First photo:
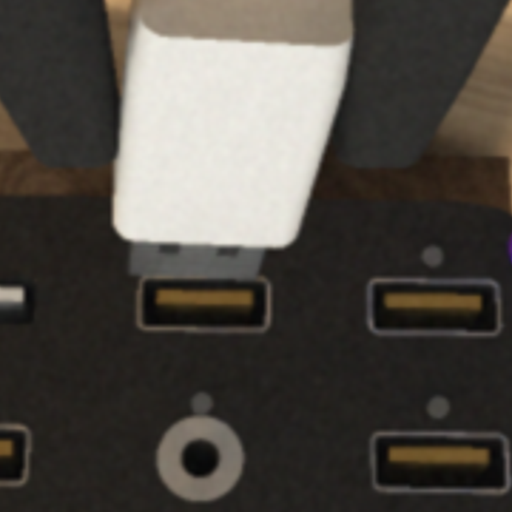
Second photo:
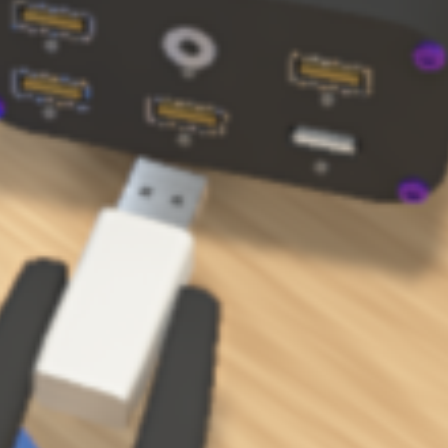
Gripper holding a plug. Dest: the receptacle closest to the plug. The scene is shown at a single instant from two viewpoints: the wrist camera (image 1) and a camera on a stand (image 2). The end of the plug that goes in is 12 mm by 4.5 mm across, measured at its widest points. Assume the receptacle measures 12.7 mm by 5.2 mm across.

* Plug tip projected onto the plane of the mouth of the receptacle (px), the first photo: x=195, y=299
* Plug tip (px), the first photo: x=193, y=257
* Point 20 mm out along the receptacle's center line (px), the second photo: x=157, y=208
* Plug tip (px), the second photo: x=173, y=175
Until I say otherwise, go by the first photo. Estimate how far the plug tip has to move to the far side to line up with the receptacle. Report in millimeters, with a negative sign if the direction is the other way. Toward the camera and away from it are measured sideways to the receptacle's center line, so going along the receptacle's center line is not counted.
-0.4
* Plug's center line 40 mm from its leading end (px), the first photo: x=243, y=3
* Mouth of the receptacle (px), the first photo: x=203, y=303
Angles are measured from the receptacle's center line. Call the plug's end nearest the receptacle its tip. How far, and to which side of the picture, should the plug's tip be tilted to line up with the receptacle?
7° to the right
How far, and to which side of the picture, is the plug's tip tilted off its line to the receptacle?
7° to the left
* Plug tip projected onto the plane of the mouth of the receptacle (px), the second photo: x=190, y=118
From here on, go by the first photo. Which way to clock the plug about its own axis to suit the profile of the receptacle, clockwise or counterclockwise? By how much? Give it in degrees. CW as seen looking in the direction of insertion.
Clockwise, 1°
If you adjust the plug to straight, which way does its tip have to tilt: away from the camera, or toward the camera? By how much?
Away from the camera, 7 degrees
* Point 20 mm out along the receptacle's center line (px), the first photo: x=200, y=232
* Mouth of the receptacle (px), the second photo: x=185, y=116
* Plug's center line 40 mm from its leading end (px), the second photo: x=85, y=388
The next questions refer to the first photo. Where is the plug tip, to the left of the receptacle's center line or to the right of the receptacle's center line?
Left
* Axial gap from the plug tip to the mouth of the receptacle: 12.6 mm
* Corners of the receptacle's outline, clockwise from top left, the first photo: x=142, y=278, x=266, y=279, x=266, y=329, x=140, y=327
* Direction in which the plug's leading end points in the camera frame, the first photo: [-0.11, 0.50, 0.86]
